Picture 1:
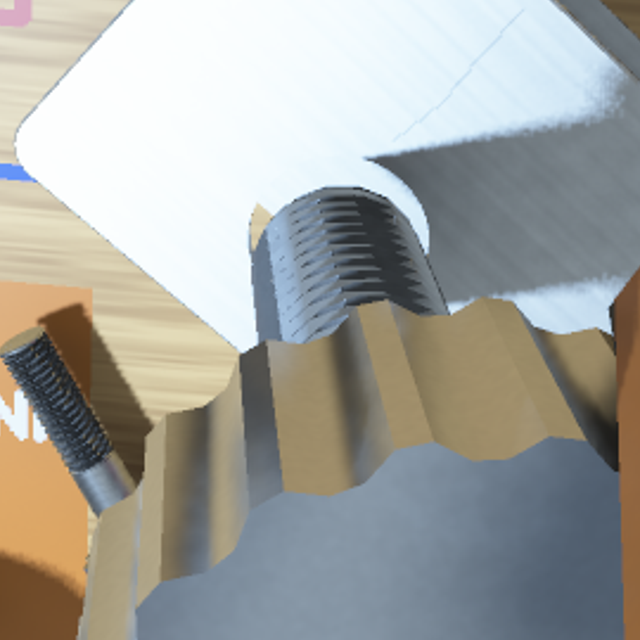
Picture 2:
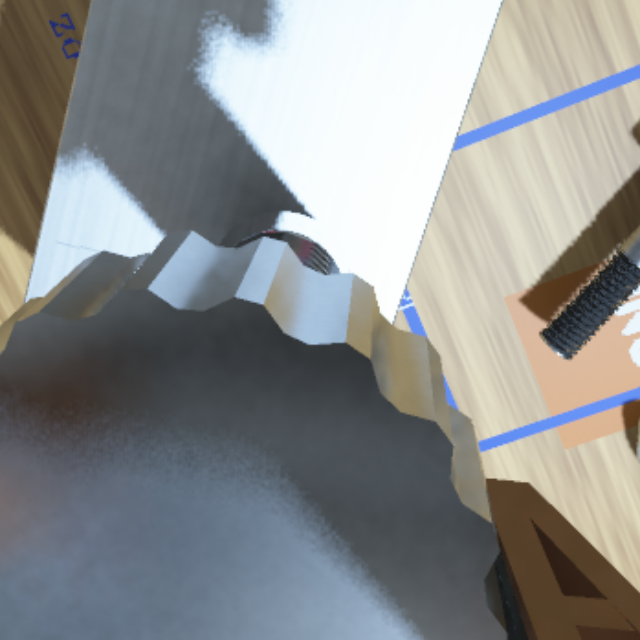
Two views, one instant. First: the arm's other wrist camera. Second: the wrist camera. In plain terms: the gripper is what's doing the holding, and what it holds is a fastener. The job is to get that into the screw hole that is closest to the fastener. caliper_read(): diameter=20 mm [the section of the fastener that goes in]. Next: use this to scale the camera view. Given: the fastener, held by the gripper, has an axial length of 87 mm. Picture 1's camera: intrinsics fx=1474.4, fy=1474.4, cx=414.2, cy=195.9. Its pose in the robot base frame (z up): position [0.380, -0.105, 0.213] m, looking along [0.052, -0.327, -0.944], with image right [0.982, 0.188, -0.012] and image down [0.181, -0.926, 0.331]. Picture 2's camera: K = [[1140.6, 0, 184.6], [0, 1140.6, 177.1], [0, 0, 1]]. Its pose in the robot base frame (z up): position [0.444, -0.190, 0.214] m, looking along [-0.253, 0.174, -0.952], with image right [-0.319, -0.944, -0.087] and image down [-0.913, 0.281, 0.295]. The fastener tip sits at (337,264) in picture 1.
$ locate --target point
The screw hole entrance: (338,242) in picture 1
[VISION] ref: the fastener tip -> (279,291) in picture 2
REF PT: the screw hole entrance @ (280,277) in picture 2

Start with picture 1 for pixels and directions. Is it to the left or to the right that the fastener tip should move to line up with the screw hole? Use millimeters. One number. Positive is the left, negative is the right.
0
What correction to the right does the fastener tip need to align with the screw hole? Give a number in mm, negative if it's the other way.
0
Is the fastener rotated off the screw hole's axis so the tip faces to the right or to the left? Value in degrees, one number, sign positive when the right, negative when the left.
-9
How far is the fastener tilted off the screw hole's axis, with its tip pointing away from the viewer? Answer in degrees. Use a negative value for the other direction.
2
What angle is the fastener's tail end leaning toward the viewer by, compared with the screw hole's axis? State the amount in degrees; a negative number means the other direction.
2
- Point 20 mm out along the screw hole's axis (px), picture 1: (327,310)
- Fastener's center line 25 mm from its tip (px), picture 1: (361,356)
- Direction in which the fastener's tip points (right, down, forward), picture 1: [-0.14, -0.32, 0.94]
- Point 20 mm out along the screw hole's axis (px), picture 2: (279,332)
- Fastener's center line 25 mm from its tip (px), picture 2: (262,343)
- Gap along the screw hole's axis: 7 mm
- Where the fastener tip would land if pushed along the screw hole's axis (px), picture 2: (280,275)
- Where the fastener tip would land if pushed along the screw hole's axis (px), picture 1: (341,243)
